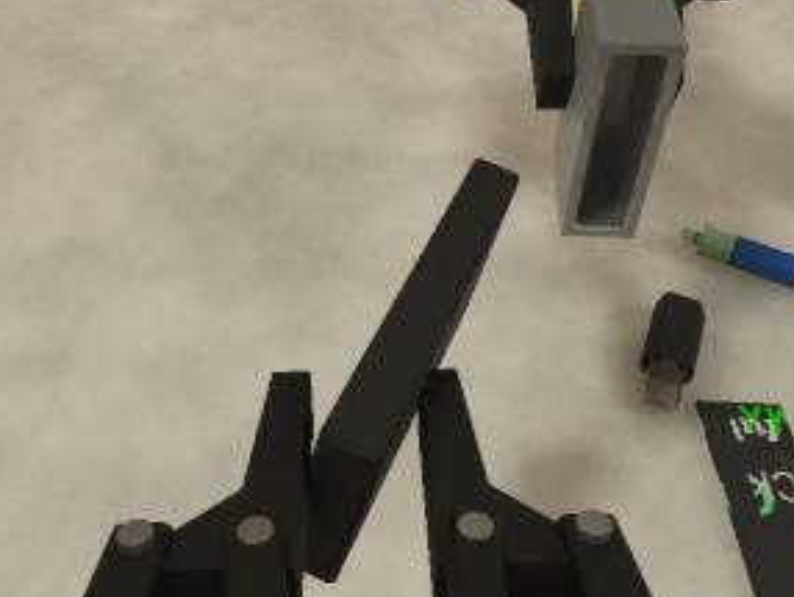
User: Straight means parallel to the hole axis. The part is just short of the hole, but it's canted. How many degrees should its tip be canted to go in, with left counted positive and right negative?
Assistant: +18.0°
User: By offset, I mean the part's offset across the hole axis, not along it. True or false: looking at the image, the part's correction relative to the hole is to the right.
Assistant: True
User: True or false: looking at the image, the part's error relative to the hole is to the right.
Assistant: False
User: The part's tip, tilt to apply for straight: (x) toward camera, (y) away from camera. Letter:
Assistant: x
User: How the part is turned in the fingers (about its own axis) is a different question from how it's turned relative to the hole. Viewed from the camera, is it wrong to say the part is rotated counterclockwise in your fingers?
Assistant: Yes
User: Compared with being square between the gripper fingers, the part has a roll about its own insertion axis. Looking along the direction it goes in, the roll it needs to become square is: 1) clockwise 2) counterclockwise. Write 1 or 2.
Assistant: 2
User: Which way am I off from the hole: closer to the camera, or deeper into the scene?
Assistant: Deeper into the scene.
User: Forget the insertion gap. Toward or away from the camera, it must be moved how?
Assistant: Toward the camera
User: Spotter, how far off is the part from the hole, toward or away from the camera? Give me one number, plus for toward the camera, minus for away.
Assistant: -13 mm
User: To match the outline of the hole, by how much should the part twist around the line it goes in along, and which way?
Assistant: Anticlockwise, 11.0°.
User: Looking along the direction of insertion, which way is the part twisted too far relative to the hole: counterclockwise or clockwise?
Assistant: clockwise
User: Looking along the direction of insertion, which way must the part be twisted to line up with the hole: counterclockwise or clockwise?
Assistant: counterclockwise
